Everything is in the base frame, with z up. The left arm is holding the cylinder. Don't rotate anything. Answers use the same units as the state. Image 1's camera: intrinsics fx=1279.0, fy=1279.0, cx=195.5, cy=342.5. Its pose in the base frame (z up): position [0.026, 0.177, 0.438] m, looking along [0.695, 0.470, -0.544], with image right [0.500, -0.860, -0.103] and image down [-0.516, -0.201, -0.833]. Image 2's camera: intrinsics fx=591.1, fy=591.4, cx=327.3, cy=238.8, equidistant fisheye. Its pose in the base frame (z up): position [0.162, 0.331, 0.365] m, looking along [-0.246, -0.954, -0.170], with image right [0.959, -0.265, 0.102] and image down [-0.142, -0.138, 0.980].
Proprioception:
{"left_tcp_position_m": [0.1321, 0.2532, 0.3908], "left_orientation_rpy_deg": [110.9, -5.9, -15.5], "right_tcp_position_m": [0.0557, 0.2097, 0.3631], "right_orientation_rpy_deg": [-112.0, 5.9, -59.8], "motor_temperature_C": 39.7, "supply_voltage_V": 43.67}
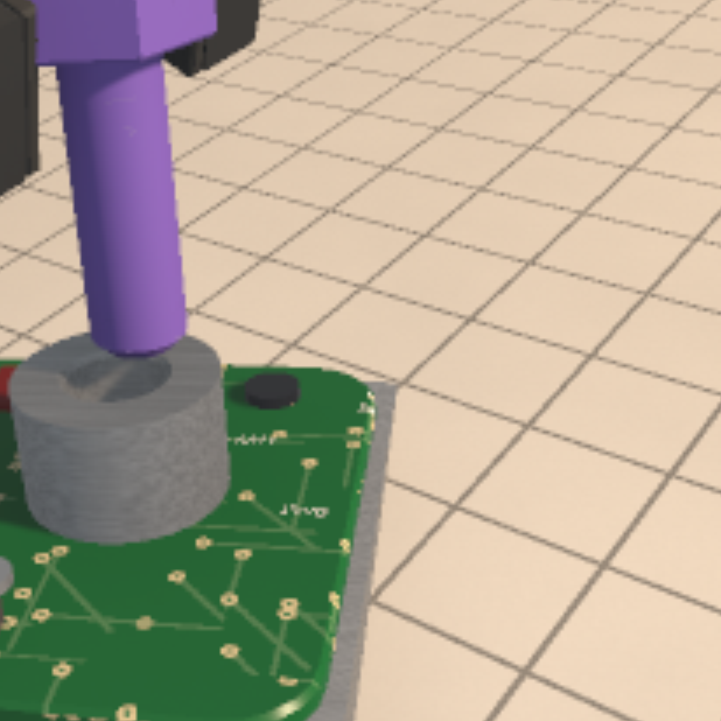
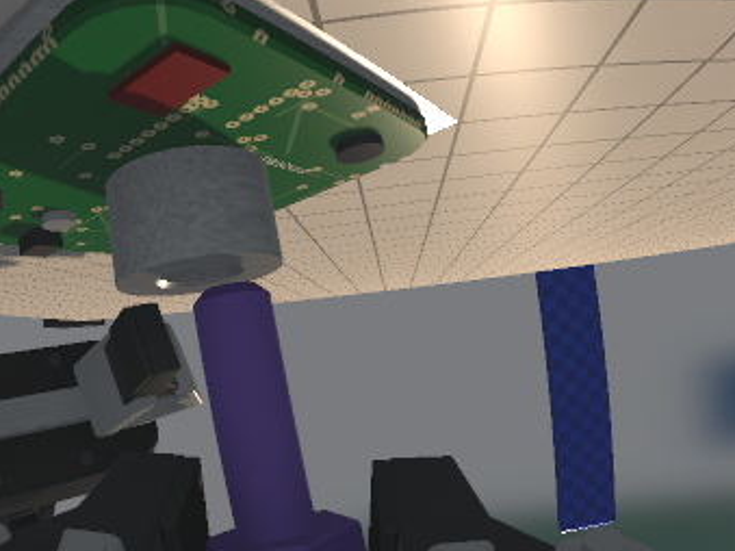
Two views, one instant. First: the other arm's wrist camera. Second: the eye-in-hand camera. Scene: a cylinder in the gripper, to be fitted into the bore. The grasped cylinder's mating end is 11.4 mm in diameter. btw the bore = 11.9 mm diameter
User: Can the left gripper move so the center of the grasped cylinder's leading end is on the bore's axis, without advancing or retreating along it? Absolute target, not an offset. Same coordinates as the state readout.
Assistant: [0.1283, 0.2546, 0.3912]
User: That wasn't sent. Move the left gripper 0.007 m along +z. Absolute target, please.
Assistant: [0.1321, 0.2532, 0.3978]
